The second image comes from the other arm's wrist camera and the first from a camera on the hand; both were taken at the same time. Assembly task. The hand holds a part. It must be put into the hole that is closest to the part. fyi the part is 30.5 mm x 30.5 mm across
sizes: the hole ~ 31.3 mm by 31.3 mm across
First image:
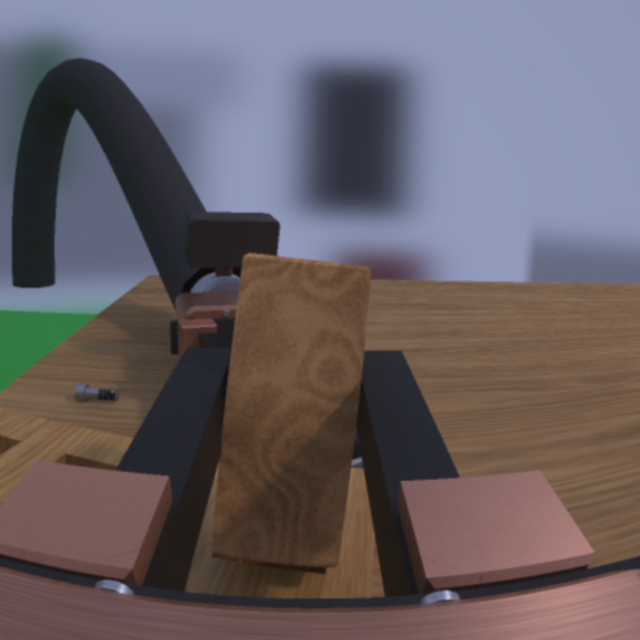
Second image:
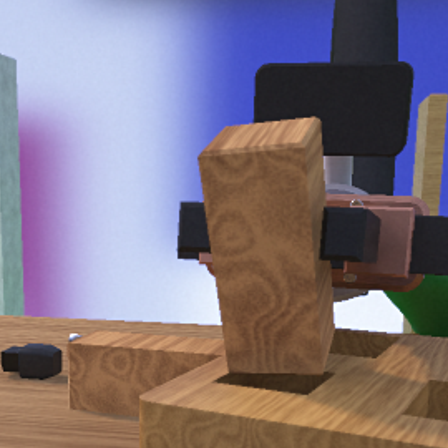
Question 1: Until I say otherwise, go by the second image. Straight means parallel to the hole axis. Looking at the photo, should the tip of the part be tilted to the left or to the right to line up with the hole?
To the left.
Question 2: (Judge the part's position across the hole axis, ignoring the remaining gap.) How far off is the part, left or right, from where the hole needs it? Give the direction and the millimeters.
2.3 mm right
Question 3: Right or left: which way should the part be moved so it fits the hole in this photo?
left
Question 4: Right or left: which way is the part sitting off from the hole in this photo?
right
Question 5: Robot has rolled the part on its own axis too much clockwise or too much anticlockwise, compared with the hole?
anticlockwise
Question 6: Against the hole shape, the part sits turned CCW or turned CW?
CCW
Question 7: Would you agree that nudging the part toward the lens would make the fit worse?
No
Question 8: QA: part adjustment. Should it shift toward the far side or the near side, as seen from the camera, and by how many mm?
Near side, 11.4 mm
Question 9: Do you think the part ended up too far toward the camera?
No
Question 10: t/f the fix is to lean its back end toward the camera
false
